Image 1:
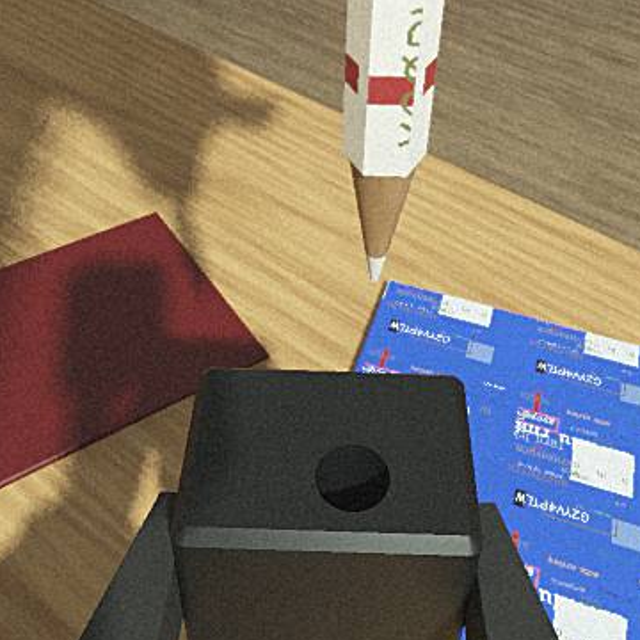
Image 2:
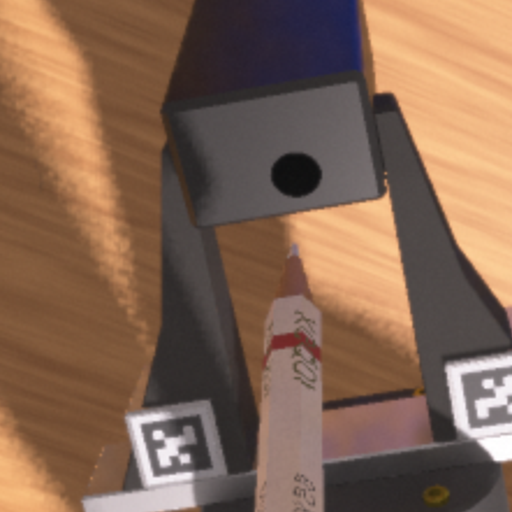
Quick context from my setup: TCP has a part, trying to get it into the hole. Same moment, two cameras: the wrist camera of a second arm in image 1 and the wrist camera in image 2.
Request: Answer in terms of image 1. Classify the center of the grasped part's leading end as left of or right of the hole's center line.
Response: Right

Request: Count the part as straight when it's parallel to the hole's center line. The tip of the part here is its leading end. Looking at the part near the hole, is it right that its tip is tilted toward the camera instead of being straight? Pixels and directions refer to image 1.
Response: No

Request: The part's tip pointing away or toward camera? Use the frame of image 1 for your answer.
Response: away

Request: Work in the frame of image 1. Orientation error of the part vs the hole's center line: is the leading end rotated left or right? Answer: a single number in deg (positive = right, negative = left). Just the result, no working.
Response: 0

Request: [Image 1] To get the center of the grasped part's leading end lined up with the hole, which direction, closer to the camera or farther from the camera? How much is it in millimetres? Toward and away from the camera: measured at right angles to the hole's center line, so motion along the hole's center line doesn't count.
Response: Closer, 3.8 mm
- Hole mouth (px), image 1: (352, 477)
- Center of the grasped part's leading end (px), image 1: (374, 279)
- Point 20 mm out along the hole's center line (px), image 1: (359, 367)
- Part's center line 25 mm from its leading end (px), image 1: (389, 80)
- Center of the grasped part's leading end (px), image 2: (294, 245)
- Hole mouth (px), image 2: (296, 174)
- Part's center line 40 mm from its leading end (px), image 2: (290, 436)
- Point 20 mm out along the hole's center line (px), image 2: (293, 234)
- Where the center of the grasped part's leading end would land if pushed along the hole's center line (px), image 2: (298, 155)
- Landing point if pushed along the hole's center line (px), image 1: (362, 450)
